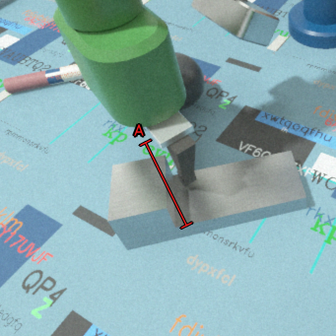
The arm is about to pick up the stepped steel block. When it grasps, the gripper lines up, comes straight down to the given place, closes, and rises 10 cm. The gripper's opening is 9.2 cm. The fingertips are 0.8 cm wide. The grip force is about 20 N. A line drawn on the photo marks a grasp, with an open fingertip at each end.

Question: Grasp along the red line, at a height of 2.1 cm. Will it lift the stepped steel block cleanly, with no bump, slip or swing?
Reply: No.
